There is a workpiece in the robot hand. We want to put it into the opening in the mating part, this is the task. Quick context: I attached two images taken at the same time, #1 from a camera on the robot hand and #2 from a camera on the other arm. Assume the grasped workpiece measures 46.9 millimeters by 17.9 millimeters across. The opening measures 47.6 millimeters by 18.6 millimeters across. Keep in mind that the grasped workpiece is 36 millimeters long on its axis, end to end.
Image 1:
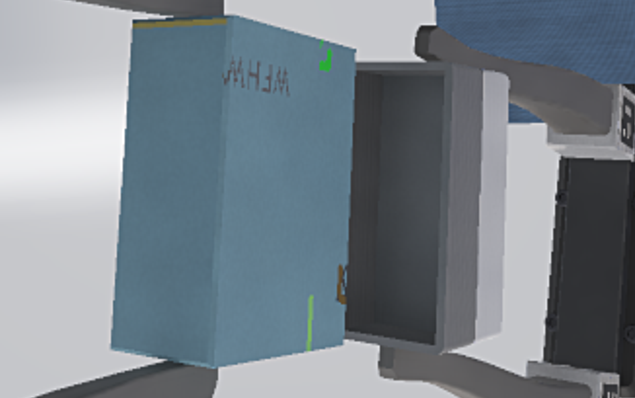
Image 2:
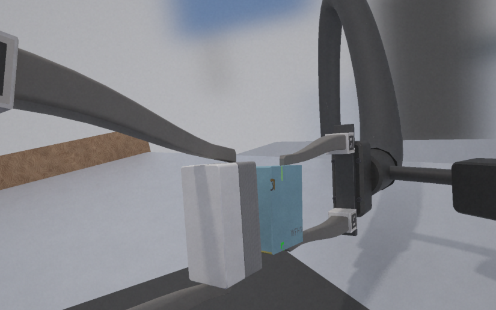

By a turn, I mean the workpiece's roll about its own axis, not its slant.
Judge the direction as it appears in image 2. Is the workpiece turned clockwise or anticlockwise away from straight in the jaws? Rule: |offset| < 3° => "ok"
ok
